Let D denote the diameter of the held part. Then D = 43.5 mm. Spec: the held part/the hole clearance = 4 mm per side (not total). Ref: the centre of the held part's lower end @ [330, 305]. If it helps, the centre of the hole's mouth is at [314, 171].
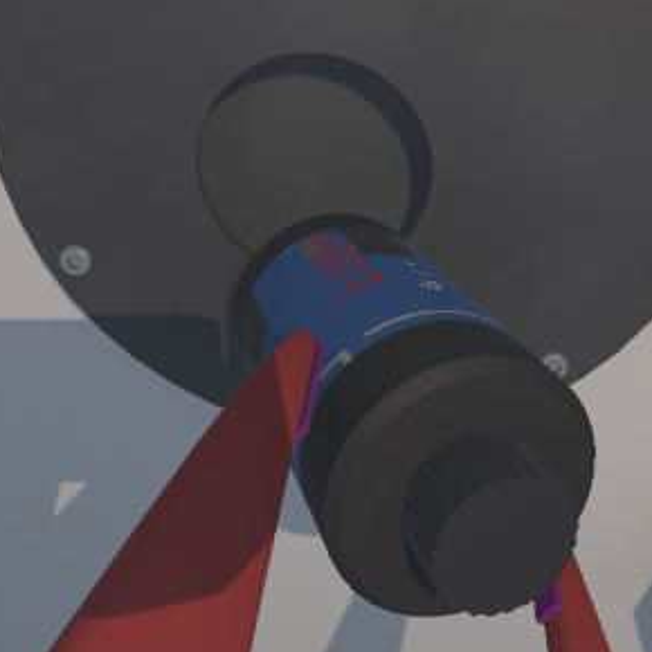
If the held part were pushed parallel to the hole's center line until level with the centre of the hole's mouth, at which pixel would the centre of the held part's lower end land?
[333, 290]
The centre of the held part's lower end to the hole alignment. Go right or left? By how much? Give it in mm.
11.2 mm left
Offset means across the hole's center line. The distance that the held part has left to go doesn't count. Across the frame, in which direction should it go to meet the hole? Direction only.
left
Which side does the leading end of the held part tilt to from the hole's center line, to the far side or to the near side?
Far side
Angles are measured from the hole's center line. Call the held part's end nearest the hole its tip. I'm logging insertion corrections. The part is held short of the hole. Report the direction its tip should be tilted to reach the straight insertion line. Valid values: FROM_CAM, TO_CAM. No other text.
TO_CAM
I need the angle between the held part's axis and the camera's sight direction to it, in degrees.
26.2
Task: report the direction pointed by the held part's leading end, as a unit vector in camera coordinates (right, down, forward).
[-0.34, -0.30, 0.89]
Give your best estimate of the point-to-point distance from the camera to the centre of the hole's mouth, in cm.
20.1 cm
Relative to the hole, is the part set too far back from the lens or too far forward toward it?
Too far back from the lens, 26.7 mm.
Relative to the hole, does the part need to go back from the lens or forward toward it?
Forward toward the lens, 26.7 mm.
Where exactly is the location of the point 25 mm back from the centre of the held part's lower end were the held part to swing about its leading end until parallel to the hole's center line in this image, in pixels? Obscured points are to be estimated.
[317, 363]
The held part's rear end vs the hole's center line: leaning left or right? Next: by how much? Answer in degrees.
18.6° right
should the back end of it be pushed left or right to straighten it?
left
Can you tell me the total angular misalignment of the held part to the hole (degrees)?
21.5
